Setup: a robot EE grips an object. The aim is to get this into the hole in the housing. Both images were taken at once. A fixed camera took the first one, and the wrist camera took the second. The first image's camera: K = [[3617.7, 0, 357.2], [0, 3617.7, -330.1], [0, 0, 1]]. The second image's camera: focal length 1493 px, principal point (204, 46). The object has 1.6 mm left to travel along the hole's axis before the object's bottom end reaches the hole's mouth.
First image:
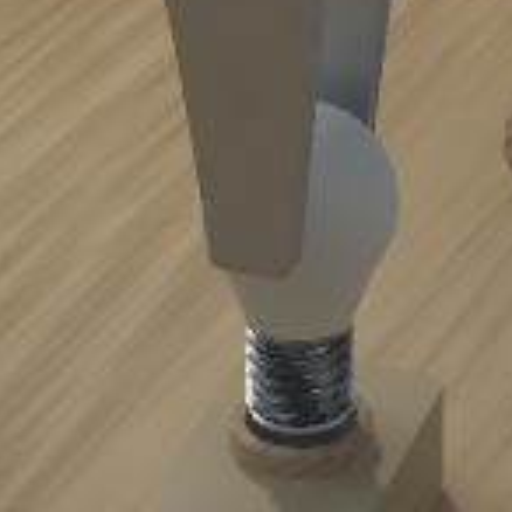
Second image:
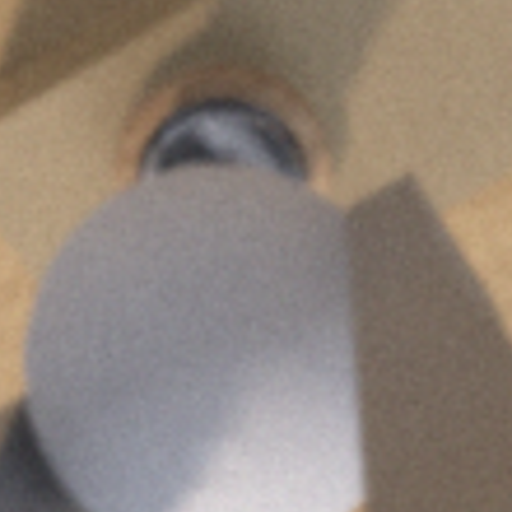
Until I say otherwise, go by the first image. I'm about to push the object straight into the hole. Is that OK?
Yes. It's lined up and straight, so push it straight in.
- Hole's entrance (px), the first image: (301, 416)
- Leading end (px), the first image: (300, 408)
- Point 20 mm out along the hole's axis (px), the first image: (300, 304)
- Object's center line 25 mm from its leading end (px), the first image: (298, 266)
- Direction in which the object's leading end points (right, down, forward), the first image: [0.00, 0.94, 0.34]
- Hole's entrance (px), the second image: (222, 178)
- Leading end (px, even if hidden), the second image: (225, 184)
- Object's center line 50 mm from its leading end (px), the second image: (214, 454)
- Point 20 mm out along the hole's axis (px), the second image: (220, 260)
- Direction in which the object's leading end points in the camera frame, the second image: [0.03, -0.29, 0.96]
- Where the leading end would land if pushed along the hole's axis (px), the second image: (225, 178)
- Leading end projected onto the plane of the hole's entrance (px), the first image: (300, 417)
